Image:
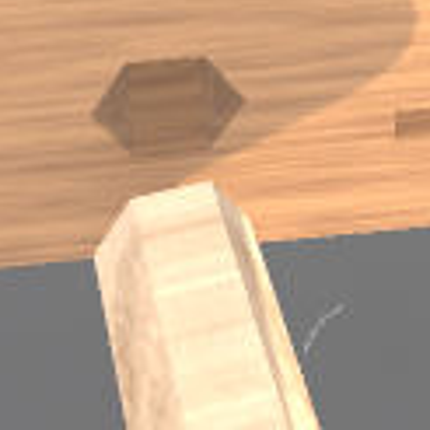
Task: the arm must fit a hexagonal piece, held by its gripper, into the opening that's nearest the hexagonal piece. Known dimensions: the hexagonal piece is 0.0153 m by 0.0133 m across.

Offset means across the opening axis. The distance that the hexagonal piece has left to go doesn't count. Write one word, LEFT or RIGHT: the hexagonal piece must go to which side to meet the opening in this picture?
RIGHT
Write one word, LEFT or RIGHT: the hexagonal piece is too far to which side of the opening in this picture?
LEFT
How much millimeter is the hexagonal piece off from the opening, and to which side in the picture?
1 mm to the left
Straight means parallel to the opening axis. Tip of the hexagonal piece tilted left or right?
Left
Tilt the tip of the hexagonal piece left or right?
Right
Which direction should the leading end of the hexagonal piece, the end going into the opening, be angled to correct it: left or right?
right
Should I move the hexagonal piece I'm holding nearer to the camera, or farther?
I should move it nearer.
